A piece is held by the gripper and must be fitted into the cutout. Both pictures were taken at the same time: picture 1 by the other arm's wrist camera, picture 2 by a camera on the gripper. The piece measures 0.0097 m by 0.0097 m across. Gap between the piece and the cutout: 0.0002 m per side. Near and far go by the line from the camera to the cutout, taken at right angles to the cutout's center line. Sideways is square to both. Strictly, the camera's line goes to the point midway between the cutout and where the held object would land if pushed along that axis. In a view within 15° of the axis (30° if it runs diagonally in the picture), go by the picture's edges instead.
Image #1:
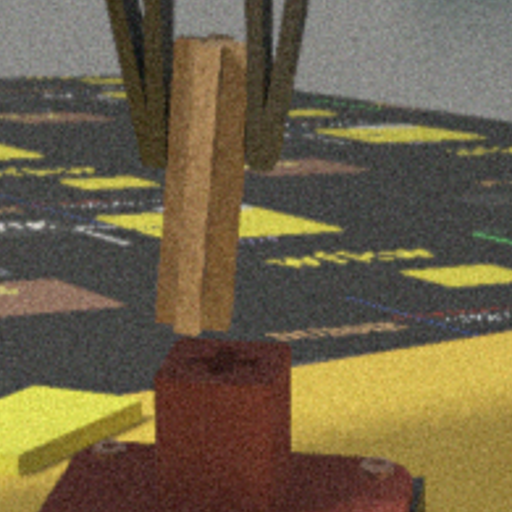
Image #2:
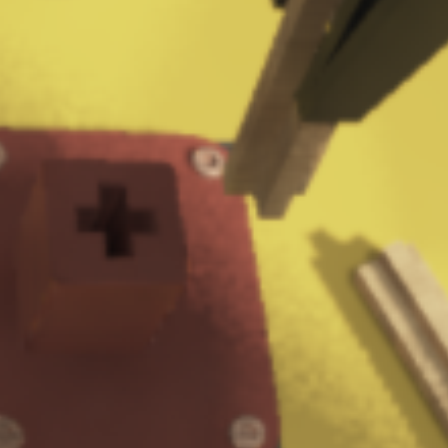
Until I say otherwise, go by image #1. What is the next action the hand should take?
Swing the piece's tail end 6° left, pivoting on its tip. Move the piece 4 mm right and 14 mm away from the camera. Then guide it straight in.
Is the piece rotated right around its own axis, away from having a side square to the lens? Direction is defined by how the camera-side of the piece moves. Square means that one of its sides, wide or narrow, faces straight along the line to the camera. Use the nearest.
No
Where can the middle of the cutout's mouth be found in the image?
[223, 360]
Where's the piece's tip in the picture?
[193, 323]
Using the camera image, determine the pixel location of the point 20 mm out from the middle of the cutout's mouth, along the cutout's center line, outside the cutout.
[221, 224]
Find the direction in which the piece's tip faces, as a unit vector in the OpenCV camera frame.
[-0.08, 0.91, 0.41]
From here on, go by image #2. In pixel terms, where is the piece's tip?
[262, 184]
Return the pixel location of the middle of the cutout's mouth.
[116, 219]
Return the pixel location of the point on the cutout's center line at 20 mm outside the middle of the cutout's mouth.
[160, 128]
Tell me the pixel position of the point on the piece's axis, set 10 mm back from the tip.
[286, 130]
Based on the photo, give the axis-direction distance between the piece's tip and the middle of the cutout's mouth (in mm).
11
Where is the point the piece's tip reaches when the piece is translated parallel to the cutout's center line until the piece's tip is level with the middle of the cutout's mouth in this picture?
[233, 229]
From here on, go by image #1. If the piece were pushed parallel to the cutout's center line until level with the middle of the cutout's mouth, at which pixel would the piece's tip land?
[194, 398]
